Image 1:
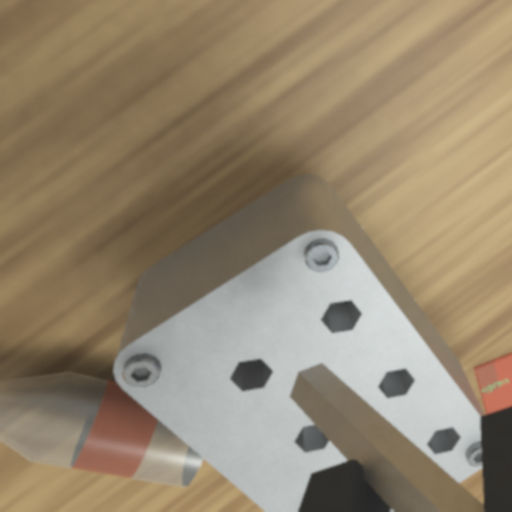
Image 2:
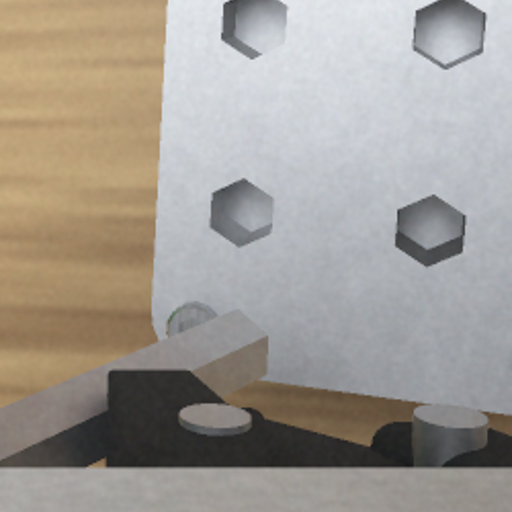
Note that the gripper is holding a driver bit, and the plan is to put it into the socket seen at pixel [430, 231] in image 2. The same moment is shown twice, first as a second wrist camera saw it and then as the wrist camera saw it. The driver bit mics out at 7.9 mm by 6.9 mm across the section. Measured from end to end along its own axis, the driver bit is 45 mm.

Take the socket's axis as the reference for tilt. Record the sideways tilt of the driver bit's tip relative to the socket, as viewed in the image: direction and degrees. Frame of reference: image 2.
Right, 22°
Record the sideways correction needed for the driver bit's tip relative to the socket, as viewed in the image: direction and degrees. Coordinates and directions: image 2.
Left, 22°
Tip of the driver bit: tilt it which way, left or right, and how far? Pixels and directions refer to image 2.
22° to the left
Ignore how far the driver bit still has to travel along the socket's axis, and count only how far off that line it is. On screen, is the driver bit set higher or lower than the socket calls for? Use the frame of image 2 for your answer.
lower
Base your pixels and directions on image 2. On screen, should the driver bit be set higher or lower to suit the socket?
higher
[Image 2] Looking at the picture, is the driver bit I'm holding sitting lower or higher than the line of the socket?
lower
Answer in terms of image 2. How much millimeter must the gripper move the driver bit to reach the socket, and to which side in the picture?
17.1 mm to the right
